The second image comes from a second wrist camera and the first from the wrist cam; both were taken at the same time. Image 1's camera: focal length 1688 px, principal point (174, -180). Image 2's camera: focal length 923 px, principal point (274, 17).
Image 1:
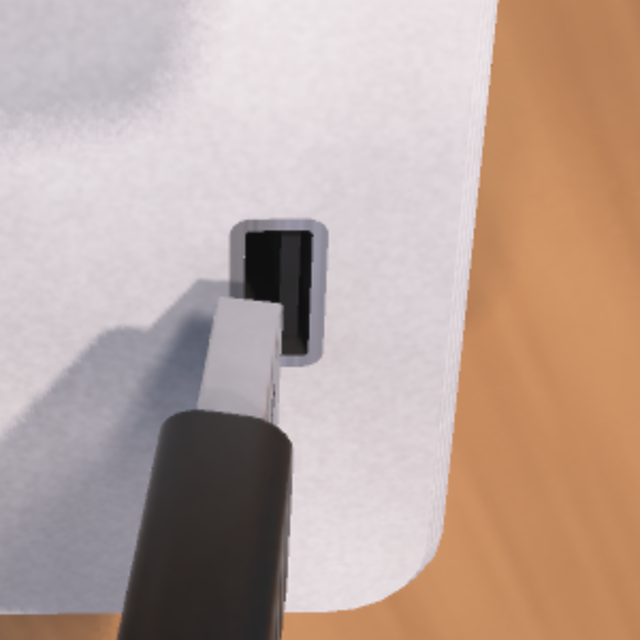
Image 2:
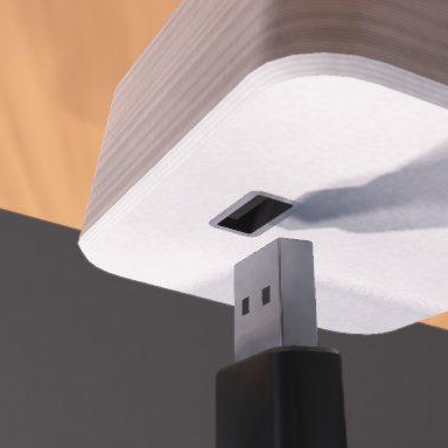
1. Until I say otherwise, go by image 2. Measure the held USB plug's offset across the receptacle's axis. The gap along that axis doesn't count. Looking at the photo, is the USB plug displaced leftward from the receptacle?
No

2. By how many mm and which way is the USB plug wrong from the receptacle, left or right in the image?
2.7 mm right

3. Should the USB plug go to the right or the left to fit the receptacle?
It should go to the left.

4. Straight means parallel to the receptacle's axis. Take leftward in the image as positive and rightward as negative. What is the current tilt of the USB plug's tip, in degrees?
9°

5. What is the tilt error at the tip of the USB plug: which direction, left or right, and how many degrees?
Left, 9°

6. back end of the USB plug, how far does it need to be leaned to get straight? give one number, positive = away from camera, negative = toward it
-3°

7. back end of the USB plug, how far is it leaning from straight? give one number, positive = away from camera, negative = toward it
+3°
